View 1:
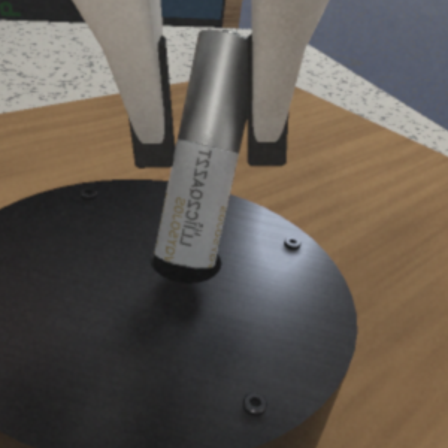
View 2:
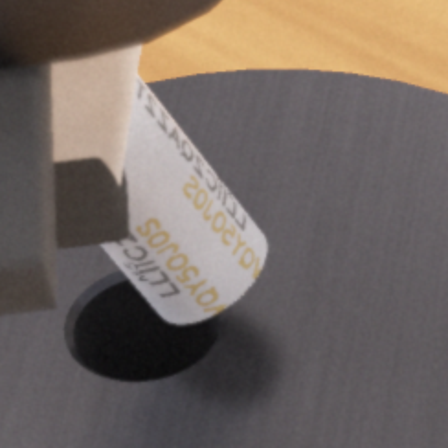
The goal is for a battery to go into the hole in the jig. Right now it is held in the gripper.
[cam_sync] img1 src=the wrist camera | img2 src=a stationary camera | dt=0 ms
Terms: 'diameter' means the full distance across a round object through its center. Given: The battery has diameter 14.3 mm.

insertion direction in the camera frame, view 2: [0.06, 0.70, 0.71]
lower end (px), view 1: (184, 260)
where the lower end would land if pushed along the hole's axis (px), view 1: (182, 280)
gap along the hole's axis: 6.2 mm

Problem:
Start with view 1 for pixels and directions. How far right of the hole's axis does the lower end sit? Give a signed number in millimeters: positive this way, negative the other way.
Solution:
-0.4
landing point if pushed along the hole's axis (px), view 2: (219, 315)
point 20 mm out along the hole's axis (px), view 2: (119, 189)

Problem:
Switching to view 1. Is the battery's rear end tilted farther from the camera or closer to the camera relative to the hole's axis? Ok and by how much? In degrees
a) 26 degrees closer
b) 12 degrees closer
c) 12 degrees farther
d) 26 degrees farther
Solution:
d
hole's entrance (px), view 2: (145, 321)
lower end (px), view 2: (213, 276)

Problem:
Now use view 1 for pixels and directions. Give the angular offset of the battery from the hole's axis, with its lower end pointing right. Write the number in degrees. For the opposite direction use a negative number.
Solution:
-6

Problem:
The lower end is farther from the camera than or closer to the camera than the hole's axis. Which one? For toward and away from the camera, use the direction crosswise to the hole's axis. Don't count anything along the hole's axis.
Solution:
closer

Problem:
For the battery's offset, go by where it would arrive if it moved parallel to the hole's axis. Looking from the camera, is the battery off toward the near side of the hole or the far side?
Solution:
Near side
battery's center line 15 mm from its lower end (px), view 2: (137, 183)
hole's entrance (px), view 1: (185, 260)
